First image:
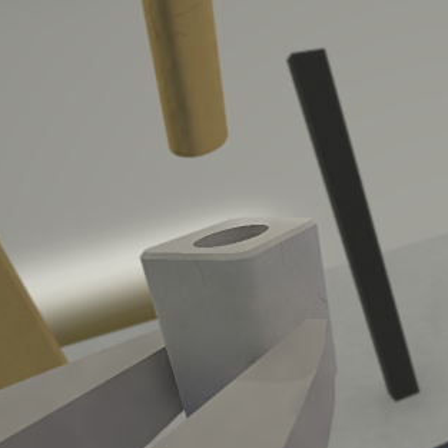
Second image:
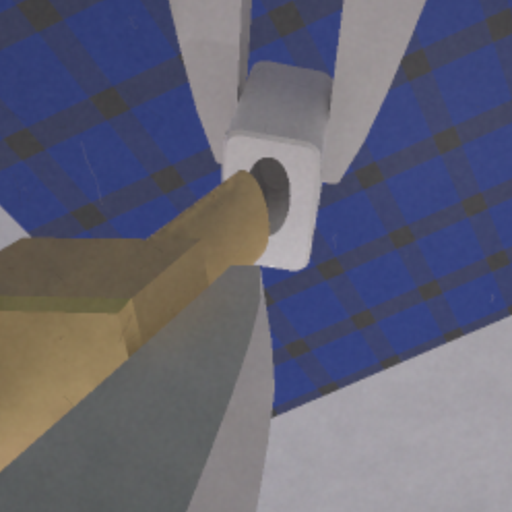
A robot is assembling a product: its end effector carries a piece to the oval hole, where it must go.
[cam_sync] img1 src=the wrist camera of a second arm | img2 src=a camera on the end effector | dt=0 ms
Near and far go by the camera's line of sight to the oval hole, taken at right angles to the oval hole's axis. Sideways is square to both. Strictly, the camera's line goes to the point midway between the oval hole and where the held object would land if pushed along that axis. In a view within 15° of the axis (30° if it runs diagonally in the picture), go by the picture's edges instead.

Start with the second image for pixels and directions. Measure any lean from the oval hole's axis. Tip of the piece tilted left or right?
Right
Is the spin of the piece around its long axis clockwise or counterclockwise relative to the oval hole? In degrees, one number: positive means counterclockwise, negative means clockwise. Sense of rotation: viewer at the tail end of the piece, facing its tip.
15
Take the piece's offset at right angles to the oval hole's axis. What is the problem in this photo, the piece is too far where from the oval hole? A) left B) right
A
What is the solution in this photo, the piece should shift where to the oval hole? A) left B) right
B
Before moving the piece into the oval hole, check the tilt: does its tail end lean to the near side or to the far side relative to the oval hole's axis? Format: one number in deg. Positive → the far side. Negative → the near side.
-10
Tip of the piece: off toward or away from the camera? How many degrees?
Away, 10°
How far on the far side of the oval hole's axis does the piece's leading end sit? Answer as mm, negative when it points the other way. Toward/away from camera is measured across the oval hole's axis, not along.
-4.7
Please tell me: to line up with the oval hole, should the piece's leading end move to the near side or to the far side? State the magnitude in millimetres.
far side, 4.7 mm
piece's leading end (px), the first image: (199, 138)
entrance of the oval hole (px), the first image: (233, 235)
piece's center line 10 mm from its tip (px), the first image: (186, 51)
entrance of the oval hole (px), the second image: (267, 198)
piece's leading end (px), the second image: (249, 215)
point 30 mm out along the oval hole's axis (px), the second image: (237, 309)
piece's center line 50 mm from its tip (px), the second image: (67, 381)
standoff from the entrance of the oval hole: 13.5 mm
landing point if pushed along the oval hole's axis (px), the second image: (262, 171)
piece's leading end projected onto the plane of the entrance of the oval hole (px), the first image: (222, 242)
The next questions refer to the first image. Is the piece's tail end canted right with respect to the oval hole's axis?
yes
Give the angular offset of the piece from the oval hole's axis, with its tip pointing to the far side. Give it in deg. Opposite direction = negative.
16
